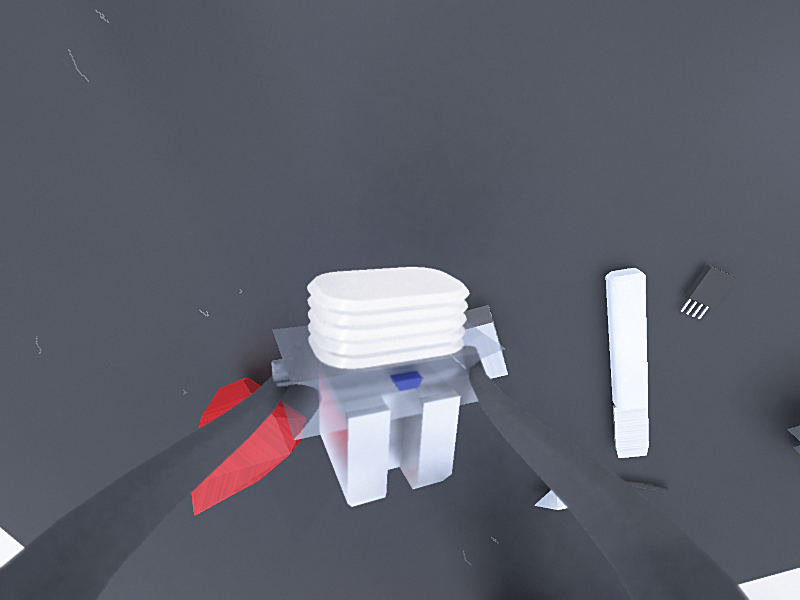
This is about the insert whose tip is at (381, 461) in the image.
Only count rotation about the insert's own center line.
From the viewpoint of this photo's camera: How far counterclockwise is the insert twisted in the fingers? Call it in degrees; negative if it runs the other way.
23
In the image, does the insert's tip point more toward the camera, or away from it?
away
